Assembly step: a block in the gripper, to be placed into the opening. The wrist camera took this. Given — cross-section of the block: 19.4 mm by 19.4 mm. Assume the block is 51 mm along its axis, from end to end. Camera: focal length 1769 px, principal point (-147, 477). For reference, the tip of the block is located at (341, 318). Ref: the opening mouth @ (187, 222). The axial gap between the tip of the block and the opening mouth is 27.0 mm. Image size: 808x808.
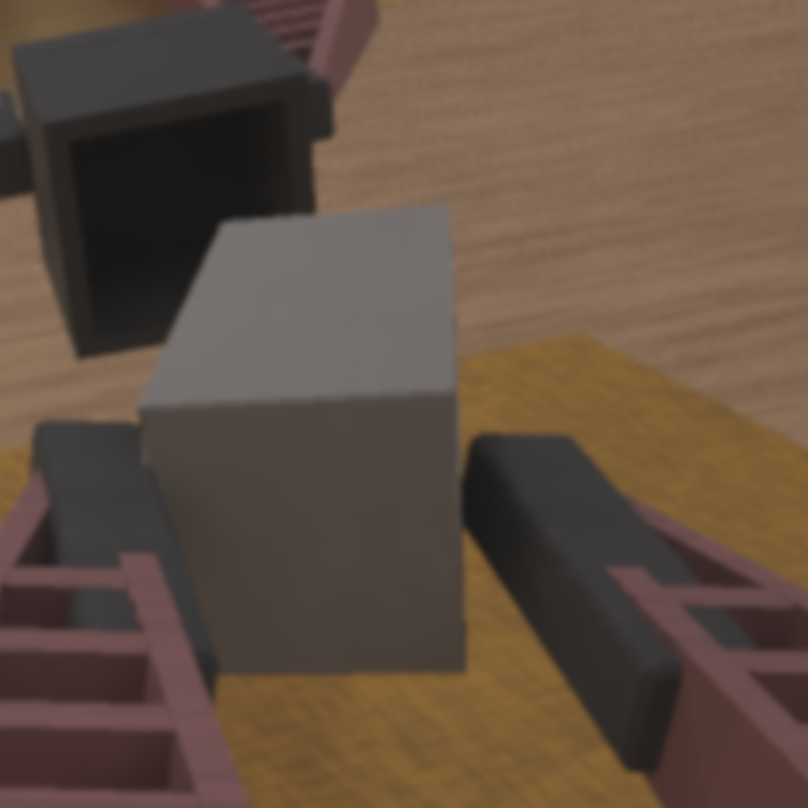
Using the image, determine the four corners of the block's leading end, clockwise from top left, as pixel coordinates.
(223, 222), (450, 202), (459, 414), (240, 425)
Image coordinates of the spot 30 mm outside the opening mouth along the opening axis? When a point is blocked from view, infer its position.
(252, 338)
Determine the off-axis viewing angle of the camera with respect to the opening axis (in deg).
23
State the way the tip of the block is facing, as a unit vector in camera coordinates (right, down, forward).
[0.29, -0.36, 0.89]
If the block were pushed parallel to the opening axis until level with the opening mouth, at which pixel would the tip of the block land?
(271, 216)
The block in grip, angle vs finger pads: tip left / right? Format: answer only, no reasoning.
Right
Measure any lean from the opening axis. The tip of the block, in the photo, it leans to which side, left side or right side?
right
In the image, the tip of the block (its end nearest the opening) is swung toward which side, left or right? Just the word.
right
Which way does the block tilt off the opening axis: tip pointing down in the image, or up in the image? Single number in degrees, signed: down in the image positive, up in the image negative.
6
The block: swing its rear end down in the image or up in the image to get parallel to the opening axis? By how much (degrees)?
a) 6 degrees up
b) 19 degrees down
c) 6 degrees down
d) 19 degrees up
c
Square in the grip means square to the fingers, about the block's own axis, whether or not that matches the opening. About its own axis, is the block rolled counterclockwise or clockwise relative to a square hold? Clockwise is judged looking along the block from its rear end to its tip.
Counterclockwise
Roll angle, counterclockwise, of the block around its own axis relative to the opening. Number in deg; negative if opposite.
-1
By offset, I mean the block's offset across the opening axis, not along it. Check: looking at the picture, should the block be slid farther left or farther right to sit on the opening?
Farther left
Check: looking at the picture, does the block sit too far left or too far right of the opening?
Too far right
